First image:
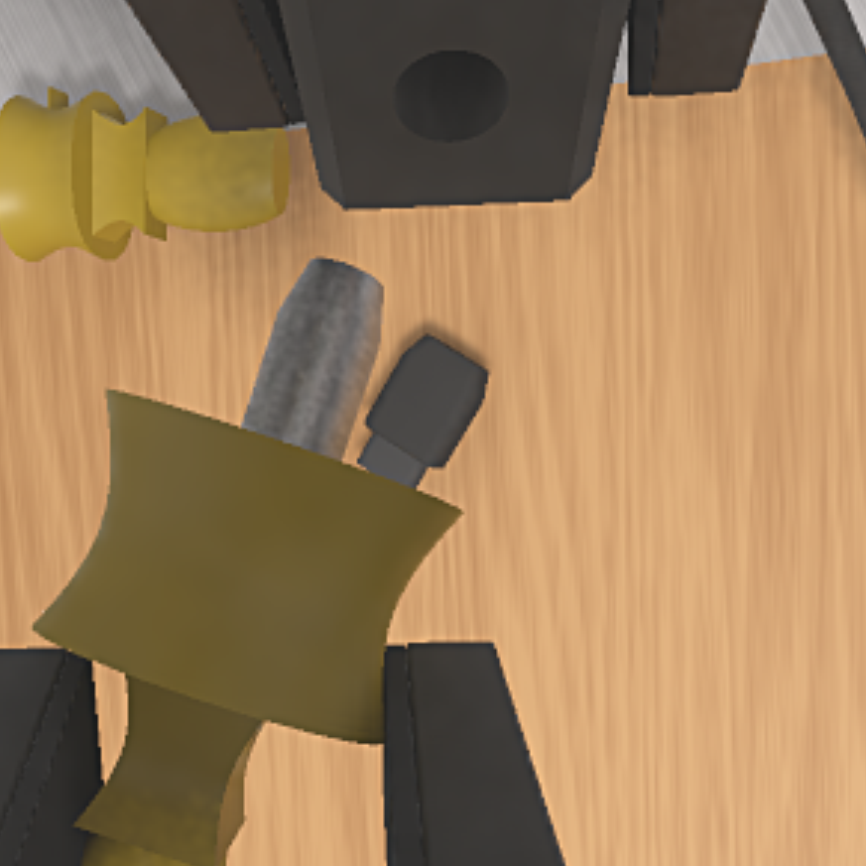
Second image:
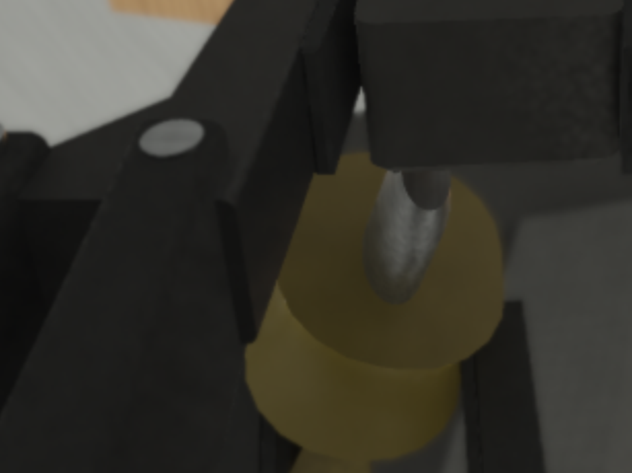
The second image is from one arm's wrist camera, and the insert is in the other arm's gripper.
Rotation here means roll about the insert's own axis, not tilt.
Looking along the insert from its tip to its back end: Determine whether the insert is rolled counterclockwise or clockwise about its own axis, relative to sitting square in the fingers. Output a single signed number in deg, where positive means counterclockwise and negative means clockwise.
-1
